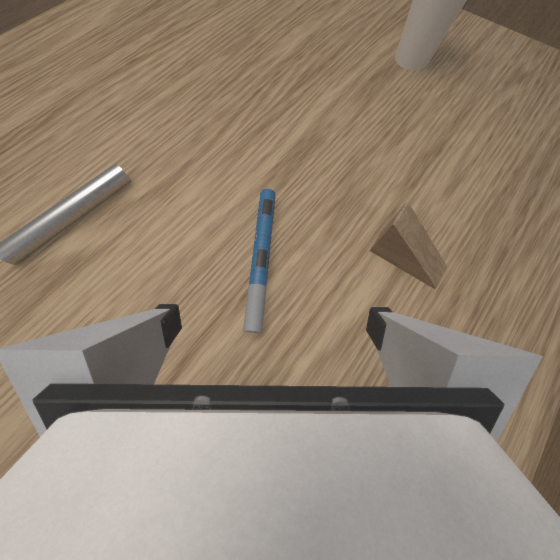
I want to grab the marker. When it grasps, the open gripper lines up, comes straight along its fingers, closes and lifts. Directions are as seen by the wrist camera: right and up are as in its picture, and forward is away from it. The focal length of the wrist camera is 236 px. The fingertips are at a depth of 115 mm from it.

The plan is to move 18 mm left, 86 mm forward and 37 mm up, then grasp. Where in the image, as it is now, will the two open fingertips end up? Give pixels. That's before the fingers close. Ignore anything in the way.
(201, 257) and (308, 259)

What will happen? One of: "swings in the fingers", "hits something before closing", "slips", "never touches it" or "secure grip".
never touches it

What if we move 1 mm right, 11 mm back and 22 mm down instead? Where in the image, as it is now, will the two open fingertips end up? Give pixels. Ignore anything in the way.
(171, 370) and (378, 373)

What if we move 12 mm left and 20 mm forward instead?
(175, 311) and (333, 313)
